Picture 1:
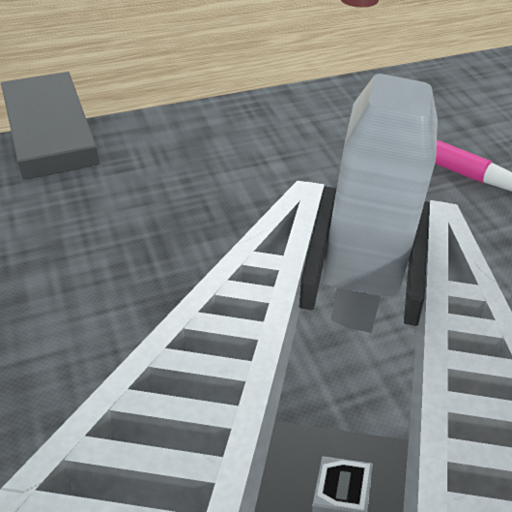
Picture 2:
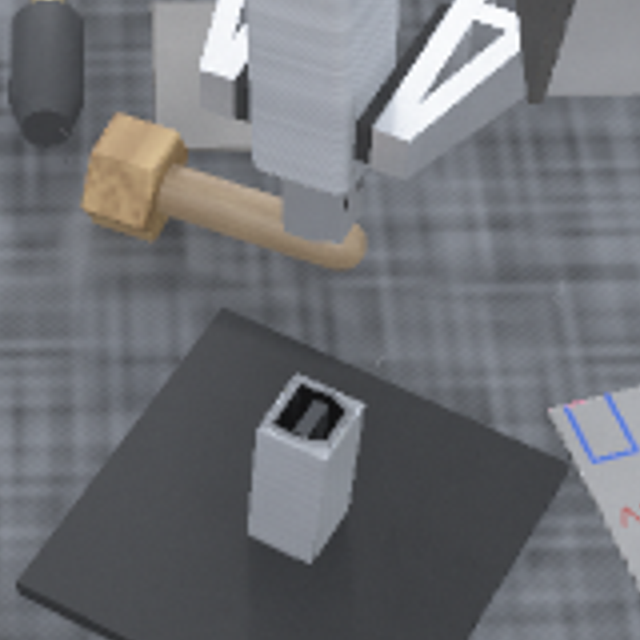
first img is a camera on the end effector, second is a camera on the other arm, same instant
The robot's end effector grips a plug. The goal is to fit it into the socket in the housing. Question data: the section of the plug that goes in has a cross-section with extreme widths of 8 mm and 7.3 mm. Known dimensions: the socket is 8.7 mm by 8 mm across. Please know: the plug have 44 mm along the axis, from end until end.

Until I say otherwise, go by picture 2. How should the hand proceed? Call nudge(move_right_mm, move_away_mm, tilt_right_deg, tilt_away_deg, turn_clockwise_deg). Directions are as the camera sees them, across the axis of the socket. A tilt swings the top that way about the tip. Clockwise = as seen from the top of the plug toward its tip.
nudge(1.4, 5.5, 6, -2, 1)
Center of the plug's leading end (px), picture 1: (353, 313)
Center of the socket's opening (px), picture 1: (343, 483)
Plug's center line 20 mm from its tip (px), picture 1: (371, 227)
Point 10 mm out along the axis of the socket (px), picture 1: (345, 455)
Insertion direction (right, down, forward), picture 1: [-0.06, 0.76, 0.64]
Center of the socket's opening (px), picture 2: (311, 415)
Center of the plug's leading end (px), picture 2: (325, 220)
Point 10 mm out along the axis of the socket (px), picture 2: (317, 370)
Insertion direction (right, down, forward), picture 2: [0.02, 0.52, 0.85]
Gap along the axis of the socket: 45 mm
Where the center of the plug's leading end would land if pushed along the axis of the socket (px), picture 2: (297, 444)
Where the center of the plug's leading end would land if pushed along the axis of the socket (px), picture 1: (343, 459)
